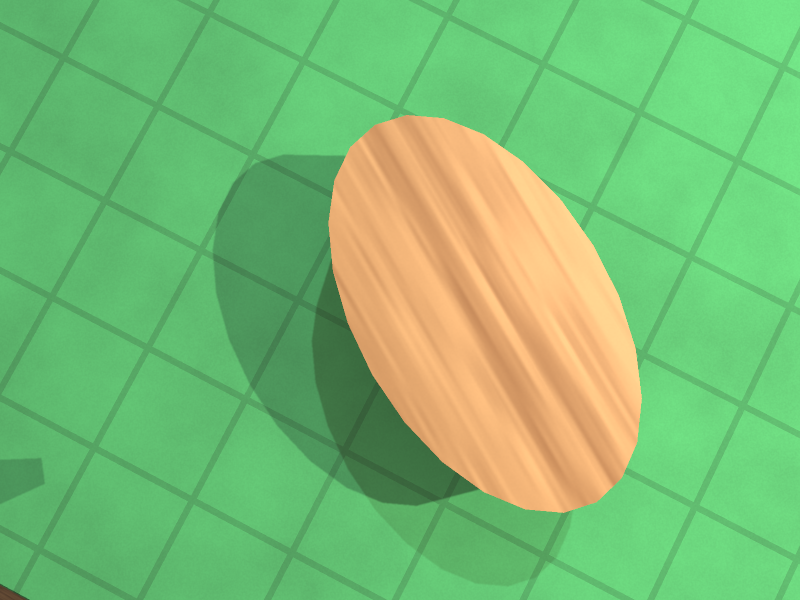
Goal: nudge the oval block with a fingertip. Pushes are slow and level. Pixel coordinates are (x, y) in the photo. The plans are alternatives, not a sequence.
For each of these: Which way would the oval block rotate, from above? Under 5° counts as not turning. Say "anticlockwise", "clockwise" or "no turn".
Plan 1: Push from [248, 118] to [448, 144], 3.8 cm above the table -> clockwise
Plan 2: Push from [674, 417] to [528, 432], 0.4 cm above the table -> clockwise
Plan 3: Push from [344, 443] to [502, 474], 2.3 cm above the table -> anticlockwise
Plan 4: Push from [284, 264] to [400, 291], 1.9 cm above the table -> no turn
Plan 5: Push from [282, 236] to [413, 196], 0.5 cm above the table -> clockwise
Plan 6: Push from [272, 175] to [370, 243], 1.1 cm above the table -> no turn
